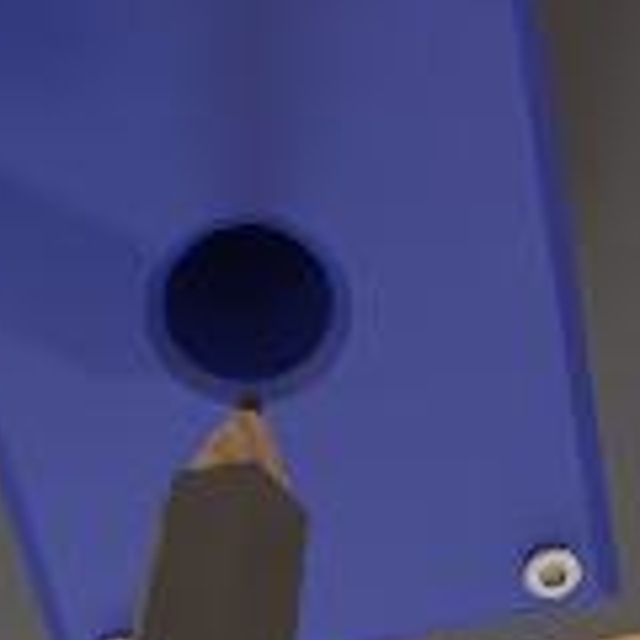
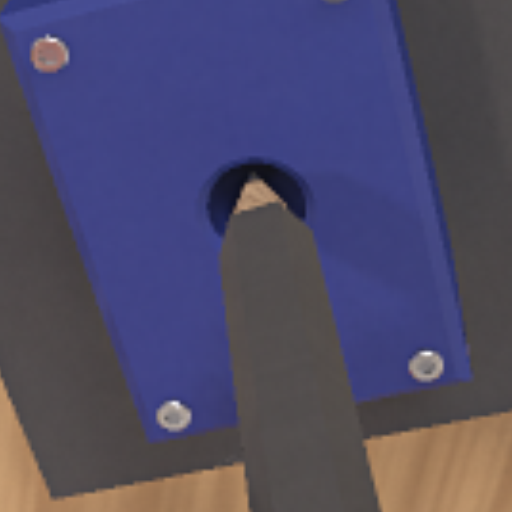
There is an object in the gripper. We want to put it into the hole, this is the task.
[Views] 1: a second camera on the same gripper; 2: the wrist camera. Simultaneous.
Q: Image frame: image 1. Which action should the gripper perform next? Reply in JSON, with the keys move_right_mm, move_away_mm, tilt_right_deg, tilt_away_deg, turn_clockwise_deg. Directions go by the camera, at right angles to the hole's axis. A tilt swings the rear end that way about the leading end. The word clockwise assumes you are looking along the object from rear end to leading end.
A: {"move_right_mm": 0.5, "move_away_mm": -5.8, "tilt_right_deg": 7, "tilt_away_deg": 1, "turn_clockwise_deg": 0}
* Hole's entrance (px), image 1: (248, 312)
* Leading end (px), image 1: (250, 400)
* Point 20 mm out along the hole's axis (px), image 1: (262, 451)
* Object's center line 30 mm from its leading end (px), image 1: (214, 627)
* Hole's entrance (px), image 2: (256, 212)
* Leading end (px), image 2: (253, 177)
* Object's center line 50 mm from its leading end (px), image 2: (294, 401)
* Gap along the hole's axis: 2.4 mm
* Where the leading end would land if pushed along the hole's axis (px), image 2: (254, 169)
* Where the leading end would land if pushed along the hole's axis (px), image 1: (249, 384)
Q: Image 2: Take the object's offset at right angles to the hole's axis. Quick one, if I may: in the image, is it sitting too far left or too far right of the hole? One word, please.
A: left
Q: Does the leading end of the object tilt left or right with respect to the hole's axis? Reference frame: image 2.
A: Left
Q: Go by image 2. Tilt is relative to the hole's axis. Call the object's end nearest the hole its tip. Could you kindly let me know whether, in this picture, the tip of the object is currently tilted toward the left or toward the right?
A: The tip is tilted toward the left.
